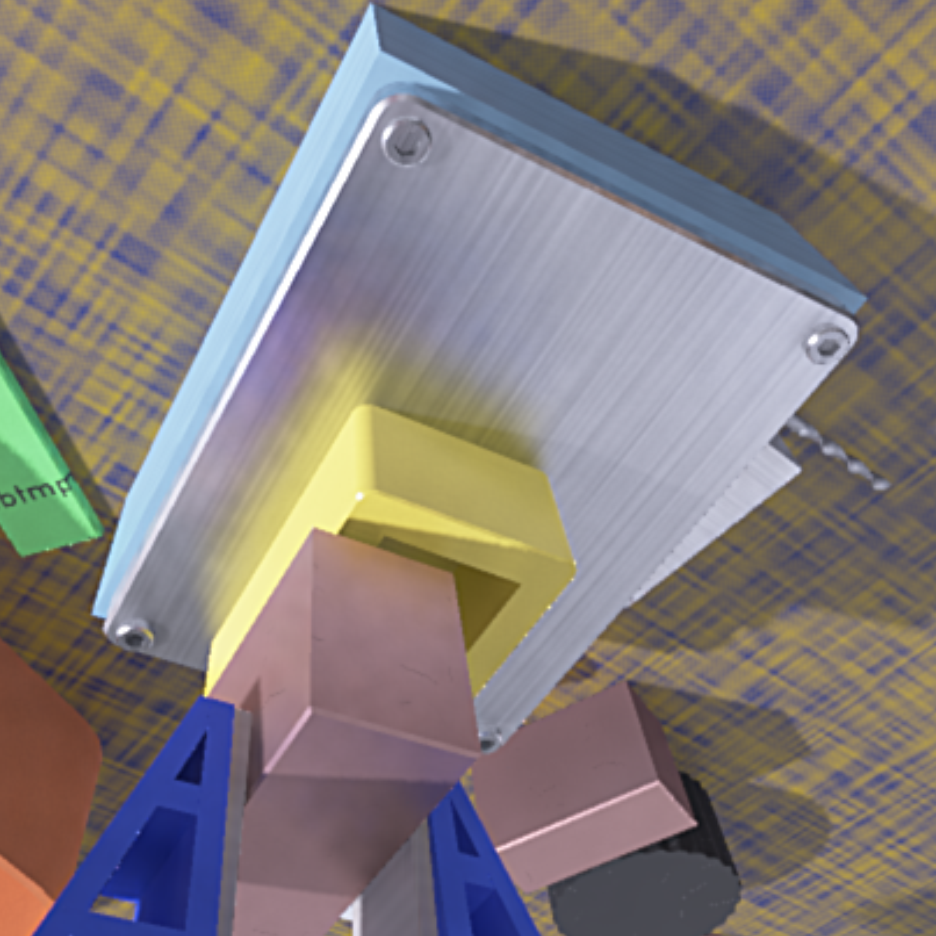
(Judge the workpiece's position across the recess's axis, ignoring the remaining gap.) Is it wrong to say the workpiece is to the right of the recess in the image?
Yes
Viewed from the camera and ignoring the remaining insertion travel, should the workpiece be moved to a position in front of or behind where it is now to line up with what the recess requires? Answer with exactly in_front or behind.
behind
